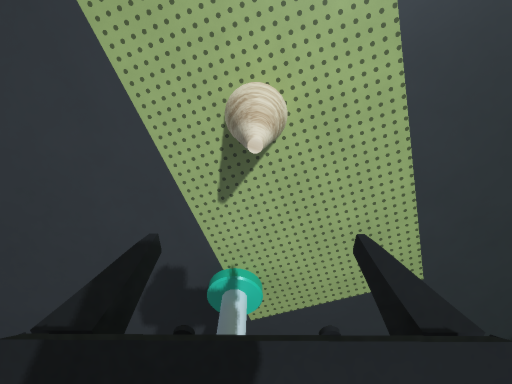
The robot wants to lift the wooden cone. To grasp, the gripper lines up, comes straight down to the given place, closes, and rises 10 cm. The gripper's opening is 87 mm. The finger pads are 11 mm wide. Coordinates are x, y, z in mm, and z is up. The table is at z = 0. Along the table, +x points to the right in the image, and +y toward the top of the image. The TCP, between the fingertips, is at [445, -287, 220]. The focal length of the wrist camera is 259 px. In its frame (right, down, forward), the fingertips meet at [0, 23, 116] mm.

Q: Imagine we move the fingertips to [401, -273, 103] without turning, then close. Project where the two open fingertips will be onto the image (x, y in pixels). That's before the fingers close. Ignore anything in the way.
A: [151, 140] and [256, 140]

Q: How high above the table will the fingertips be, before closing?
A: 103 mm

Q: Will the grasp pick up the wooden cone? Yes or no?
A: No

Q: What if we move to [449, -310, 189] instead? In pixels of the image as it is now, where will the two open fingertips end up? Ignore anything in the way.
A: [191, 240] and [338, 241]

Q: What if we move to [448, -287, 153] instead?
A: [197, 180] and [325, 180]

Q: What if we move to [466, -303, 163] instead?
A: [223, 208] and [353, 208]

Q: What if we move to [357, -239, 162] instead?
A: [25, 109] and [179, 110]
